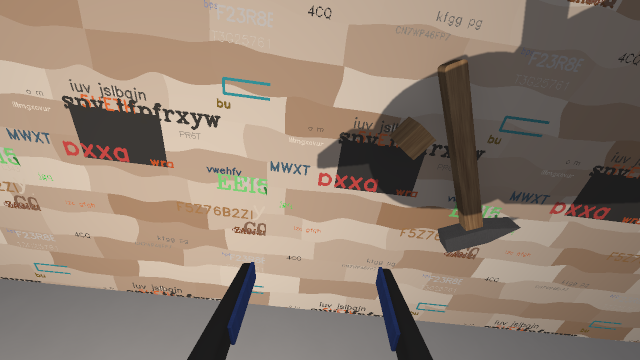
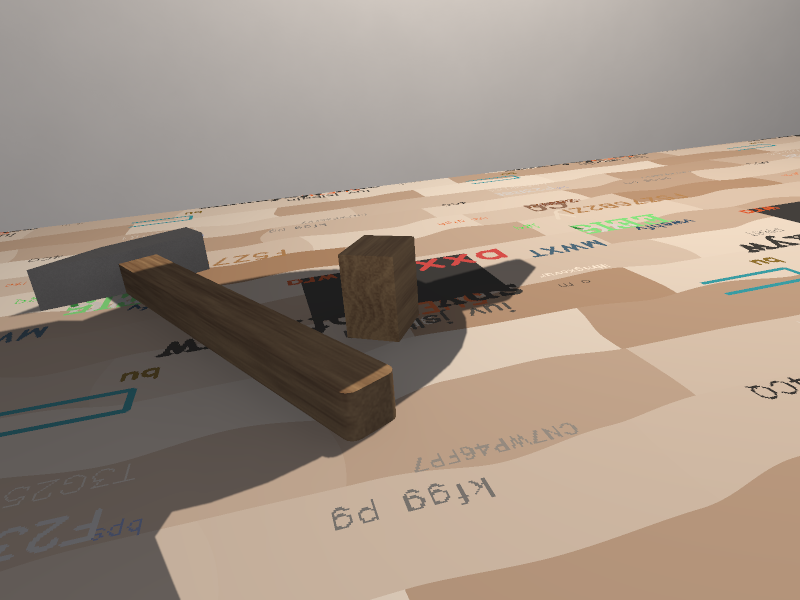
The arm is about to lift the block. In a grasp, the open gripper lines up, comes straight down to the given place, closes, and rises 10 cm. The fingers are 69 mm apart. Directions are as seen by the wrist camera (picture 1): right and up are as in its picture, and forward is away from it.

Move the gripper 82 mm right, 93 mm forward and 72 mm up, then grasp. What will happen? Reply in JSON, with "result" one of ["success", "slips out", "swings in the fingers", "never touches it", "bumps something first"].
{"result": "slips out"}

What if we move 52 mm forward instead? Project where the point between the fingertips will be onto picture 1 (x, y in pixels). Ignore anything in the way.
(317, 246)

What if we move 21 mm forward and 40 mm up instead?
(316, 198)
